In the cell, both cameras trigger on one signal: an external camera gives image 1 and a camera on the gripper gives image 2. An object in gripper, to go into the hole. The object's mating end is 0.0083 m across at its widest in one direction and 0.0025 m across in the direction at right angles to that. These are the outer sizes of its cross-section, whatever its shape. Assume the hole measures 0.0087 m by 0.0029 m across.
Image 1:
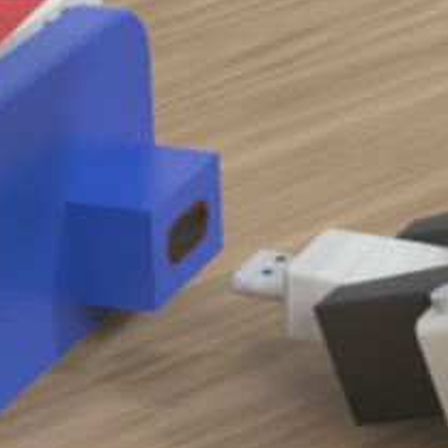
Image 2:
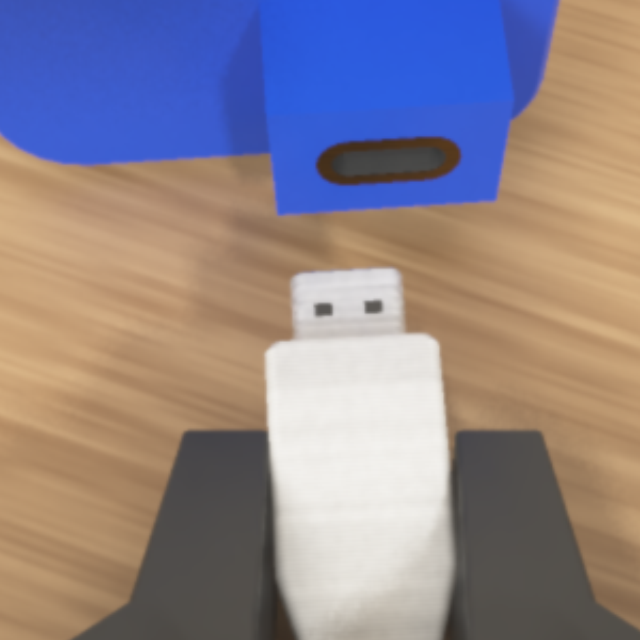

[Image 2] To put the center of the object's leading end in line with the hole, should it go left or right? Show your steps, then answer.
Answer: Leading end at [345, 276], hole at [388, 161]
Gap along the axis ≈ 8.4 mm
Pushed straight in, it lands at [337, 181]
Its miss has a component of 52.5 px left
Scale that way ≈ 13.17 px/mm
Offset = 52.5 / 13.17 = 4.0 mm
Answer: Right
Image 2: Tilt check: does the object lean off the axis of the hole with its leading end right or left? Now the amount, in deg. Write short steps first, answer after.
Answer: Leading end at [345, 276]
20 mm back along its center line: [363, 531]
If it were straight, that would be at [367, 527]
The difference has a component of 4.4 px left
At about 14.43 px/mm, that's 4.4 / 14.43 = 0.3 mm
Its tail end leans asin(0.3 / 20) = 1° that way, so its leading end points right
Answer: Right, 1°
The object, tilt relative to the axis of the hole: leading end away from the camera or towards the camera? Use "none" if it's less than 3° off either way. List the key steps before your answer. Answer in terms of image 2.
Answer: If it were straight, the object would be seen about 58° from end-on
It's seen about 60° from end-on
Its tail end leans 60 - 58 = 2° away from the camera, so its leading end points towards the camera
Answer: none
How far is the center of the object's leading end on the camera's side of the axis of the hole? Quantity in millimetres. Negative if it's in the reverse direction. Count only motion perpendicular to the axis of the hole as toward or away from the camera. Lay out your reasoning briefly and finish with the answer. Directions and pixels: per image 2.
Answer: Image 2: leading end at [345, 276], hole at [388, 161]
Image 1: leading end at [245, 271], hole at [188, 231]
Let g be the gap along the axis, d the offset away from image 2's camera, and s the offset to the right in image 2
s ≈ -4.0 mm
In image 2 it looks 7.7 mm out along the axis: 0.8 g + 0.6 d + 0.02 s = 7.7
In image 1 it looks 3.5 mm across the axis (down is positive): 0.87 d - 0.49 s = 3.5
Solving: g = 8.4 mm, d = 1.8 mm
Answer: -1.8
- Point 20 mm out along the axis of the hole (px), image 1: [358, 252]
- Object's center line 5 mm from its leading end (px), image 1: [288, 278]
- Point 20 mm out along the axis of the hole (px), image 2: [413, 400]
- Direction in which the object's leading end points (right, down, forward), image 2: [-0.06, -0.96, 0.29]
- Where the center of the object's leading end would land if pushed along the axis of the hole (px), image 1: [173, 261]
